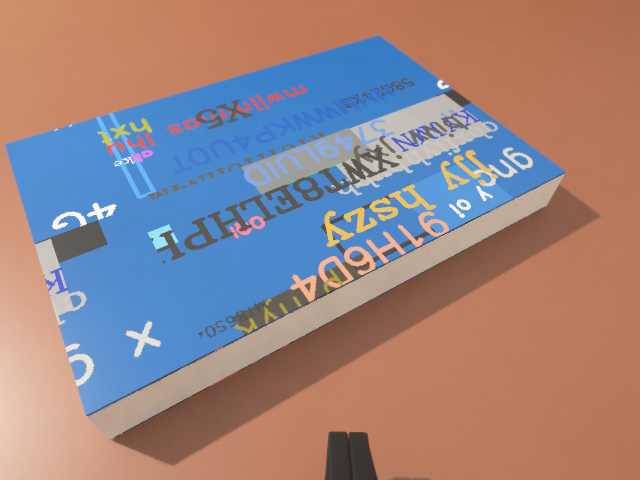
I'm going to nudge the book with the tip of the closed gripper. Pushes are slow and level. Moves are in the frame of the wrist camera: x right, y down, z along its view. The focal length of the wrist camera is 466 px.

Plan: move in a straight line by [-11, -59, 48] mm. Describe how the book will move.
It slides along with almost no turn.
